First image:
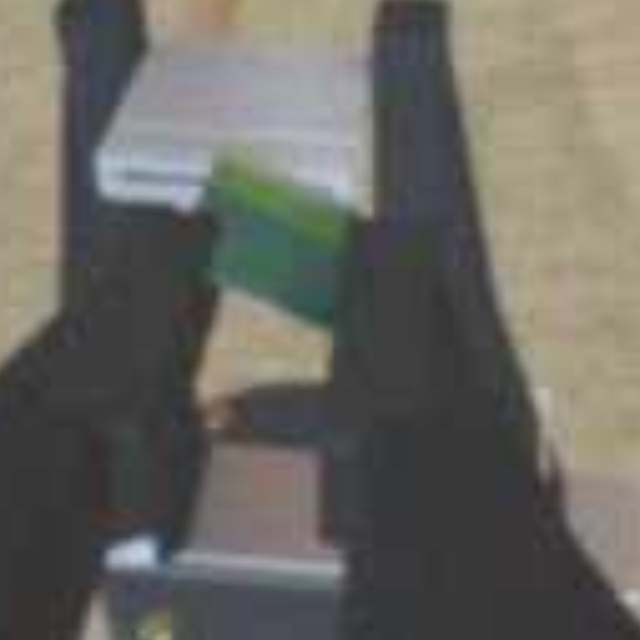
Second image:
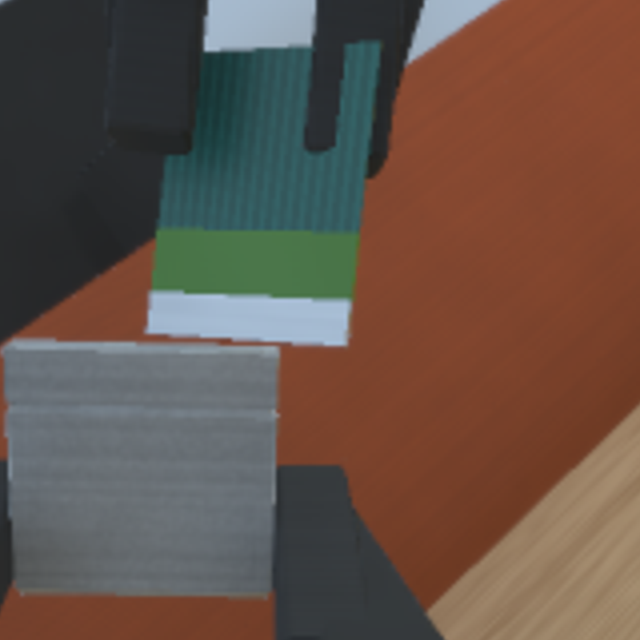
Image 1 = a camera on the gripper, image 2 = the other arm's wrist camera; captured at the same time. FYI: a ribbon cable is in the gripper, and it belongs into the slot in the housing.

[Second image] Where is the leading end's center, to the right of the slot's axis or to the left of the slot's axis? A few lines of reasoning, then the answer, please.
Leading end at (243,340), slot at (143,347)
Gap along the axis ≈ 0.8 mm
Pushed straight in, it lands at (243,348)
Its miss has a component of 99.3 px to the right
Scale that way ≈ 10.91 px/mm
Offset = 99.3 / 10.91 = 9.1 mm
Answer: Right
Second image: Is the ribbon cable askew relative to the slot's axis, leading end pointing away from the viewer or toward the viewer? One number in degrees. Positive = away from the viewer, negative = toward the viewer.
-14
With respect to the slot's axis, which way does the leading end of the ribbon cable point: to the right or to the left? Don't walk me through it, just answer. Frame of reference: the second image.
Left
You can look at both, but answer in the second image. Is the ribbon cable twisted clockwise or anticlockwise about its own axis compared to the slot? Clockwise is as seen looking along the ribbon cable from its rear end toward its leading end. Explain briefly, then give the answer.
Across its leading end, its midline runs from (150,334) to (344,346)
Matched to the slot, that would run from (134,327) to (350,352)
So it's rolled about 27° clockwise
Answer: Clockwise
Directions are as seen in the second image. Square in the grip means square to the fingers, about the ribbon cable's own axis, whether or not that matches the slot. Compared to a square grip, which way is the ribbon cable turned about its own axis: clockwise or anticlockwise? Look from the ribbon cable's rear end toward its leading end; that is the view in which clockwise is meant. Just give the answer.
Clockwise
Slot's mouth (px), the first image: (224,184)
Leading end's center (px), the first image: (316,192)
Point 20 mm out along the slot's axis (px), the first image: (176,319)
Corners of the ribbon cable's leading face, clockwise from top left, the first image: (223,142), (410,236), (406,241), (219,147)
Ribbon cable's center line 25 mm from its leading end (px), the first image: (295,307)
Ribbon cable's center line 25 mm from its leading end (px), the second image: (272,65)
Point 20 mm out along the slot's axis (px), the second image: (141,116)
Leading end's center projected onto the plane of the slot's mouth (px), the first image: (317,187)
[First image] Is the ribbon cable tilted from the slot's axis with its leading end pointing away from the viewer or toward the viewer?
Away
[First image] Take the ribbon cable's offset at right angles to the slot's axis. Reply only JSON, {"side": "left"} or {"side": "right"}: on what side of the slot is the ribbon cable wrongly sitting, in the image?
{"side": "right"}
